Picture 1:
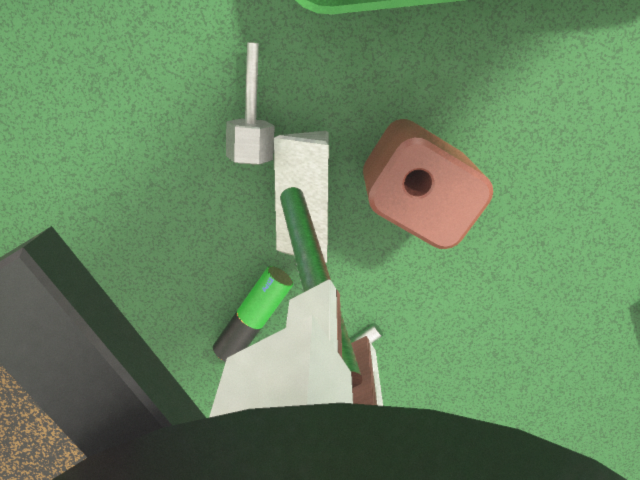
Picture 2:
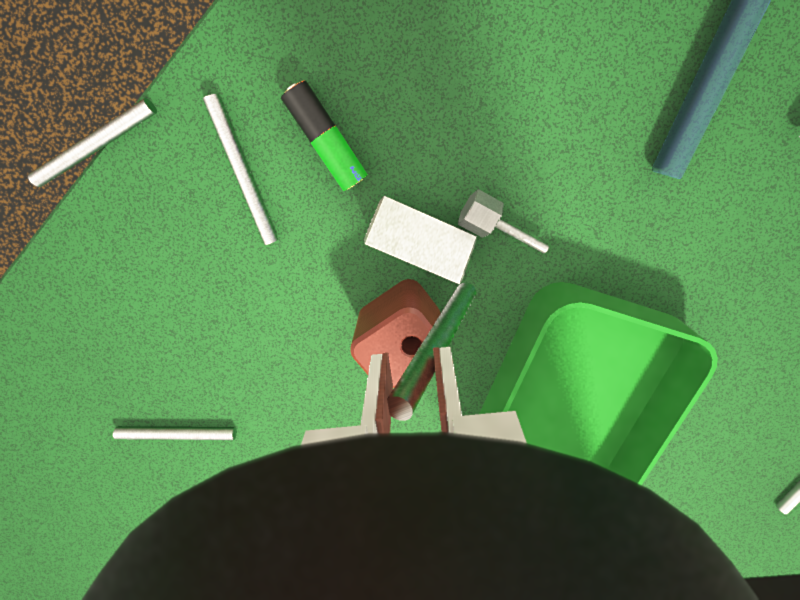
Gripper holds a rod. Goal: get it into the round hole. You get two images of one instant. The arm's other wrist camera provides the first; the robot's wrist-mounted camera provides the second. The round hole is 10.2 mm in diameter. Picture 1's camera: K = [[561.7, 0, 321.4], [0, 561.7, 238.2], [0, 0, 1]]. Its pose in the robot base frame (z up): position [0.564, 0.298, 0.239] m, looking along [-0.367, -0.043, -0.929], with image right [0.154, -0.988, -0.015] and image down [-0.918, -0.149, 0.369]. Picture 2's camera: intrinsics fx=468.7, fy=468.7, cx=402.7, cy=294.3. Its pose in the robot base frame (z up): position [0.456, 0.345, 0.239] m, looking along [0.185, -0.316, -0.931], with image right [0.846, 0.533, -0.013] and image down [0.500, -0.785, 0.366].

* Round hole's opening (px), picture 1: (418, 183)
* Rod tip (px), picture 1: (292, 197)
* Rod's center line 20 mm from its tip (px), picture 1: (302, 235)
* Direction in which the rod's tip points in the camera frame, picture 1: [-0.20, -0.61, 0.77]
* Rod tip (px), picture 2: (466, 291)
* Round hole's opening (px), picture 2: (411, 346)
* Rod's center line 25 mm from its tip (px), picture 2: (448, 321)
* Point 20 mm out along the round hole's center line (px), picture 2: (412, 368)
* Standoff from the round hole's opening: 2.85 cm
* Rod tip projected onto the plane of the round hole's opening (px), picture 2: (459, 268)
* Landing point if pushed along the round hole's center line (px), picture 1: (297, 173)
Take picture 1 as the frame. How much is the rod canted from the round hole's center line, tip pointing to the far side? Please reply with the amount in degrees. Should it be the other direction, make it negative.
-19
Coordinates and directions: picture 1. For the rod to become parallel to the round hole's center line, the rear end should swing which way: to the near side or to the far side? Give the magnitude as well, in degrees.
19 deg to the near side
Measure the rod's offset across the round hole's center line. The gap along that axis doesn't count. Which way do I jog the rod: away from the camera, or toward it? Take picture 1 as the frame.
away
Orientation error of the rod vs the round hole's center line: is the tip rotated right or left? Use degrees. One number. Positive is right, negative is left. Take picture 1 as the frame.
-9
